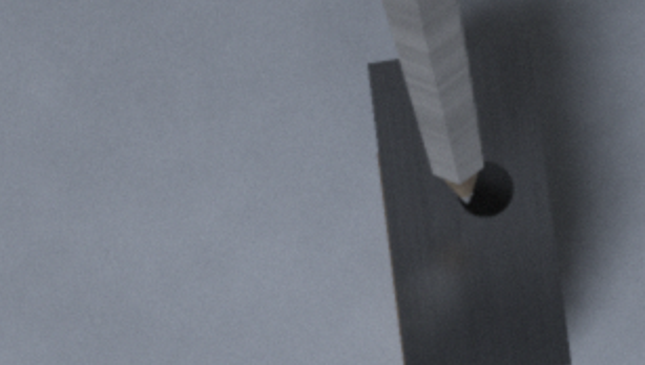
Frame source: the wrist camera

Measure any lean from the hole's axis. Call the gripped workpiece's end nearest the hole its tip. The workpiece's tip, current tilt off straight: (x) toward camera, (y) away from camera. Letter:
x
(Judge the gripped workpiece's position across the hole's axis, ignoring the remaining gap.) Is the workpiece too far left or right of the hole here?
left
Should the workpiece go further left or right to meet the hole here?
right
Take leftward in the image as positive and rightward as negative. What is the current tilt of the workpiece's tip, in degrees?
-5°
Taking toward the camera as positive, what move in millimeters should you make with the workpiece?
-5 mm
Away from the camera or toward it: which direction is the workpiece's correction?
Away from the camera.
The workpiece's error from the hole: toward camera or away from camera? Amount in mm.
Toward camera, 5 mm.
